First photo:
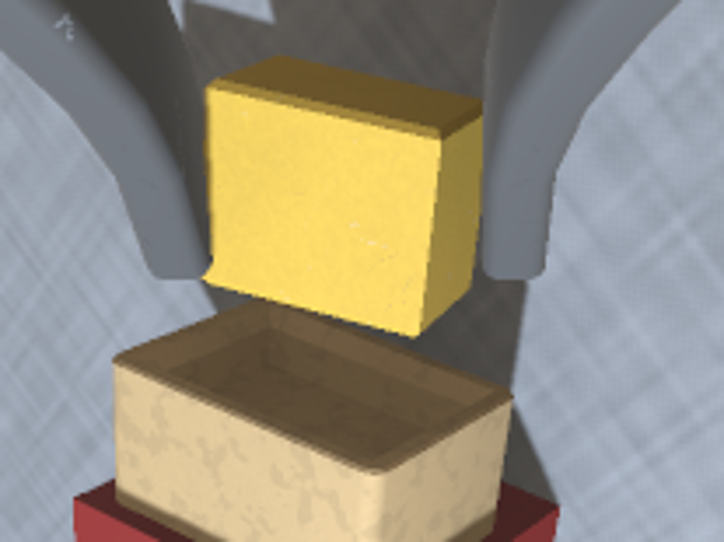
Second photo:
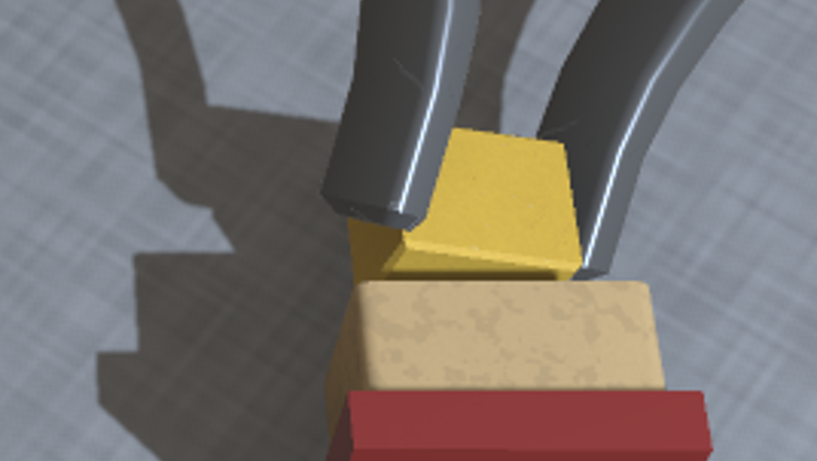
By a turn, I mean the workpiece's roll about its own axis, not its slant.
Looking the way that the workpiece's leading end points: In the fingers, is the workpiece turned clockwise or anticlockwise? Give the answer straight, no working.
clockwise

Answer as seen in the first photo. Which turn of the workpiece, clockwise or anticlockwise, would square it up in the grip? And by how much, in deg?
anticlockwise, 20.4°

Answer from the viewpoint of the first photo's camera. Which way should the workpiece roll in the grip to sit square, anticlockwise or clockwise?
anticlockwise

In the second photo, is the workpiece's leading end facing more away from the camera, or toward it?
toward

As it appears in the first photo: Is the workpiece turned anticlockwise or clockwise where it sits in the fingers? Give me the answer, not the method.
clockwise
